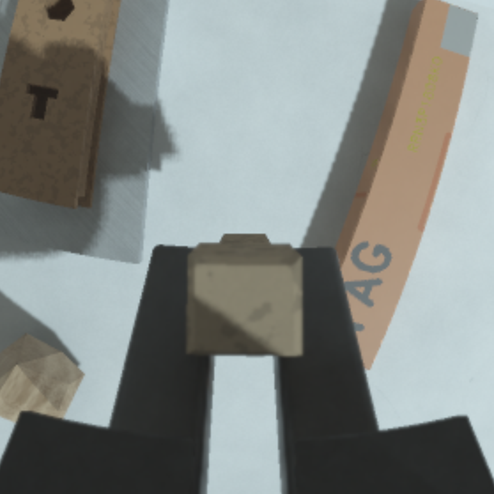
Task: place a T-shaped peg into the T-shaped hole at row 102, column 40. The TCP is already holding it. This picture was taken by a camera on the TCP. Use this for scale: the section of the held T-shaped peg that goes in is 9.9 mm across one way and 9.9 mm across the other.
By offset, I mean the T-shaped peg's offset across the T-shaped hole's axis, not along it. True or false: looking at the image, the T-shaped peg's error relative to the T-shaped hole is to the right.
True
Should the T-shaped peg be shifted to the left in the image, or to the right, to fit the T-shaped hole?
It should be shifted to the left.
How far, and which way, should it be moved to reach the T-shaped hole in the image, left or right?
60.0 mm left
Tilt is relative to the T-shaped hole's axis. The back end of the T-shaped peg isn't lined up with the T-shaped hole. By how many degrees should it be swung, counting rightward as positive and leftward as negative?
+3°
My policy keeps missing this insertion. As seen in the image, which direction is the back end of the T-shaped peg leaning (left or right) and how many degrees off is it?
Left, 3 degrees
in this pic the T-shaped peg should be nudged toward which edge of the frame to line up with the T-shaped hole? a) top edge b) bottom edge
a
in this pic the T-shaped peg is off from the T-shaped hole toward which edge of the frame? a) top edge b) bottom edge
b
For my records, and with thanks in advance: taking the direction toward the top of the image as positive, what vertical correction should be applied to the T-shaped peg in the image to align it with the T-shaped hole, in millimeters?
+37.3 mm
